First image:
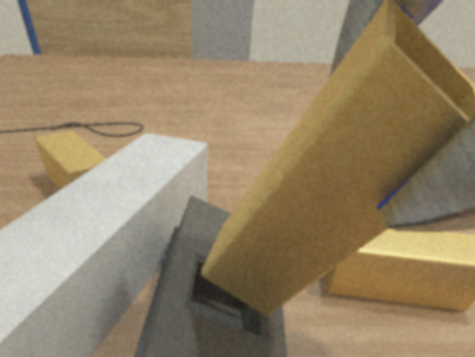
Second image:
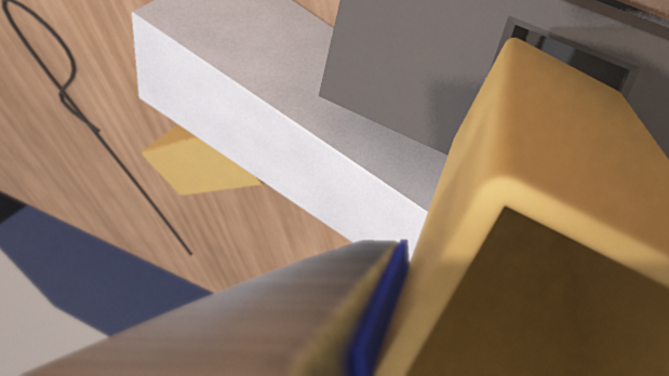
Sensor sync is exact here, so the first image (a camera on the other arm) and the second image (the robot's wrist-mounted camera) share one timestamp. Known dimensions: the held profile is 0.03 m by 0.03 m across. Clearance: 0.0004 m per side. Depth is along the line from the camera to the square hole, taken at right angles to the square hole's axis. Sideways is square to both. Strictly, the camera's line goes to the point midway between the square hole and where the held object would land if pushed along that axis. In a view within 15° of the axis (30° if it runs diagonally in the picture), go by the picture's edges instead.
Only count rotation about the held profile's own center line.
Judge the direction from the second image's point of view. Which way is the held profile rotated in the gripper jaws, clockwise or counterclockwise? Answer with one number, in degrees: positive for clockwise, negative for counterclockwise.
29
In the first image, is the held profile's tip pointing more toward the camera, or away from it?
away
